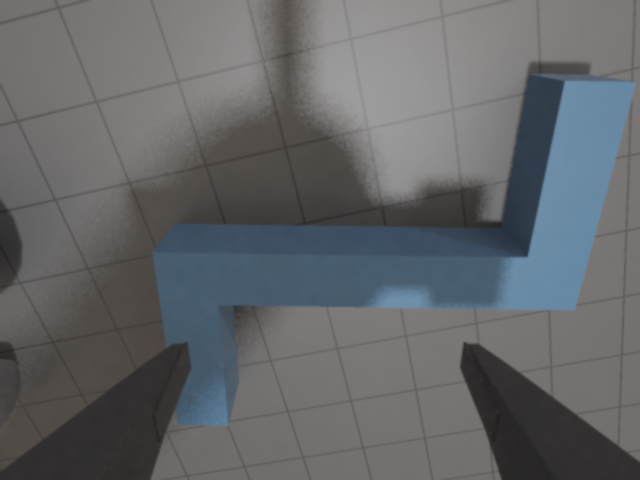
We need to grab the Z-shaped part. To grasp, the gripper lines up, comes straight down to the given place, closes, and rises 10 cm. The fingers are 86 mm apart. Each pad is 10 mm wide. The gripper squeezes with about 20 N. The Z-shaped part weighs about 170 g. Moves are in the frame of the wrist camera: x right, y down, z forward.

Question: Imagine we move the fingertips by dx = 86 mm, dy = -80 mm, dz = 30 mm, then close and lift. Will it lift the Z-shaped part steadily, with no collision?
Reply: Yes

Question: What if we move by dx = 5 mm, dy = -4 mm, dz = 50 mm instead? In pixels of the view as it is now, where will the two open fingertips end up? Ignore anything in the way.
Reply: (235, 316) and (438, 316)

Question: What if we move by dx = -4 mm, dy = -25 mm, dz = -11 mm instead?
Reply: (164, 280) and (457, 280)

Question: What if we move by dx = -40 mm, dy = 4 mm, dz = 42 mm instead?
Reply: (120, 339) and (331, 339)
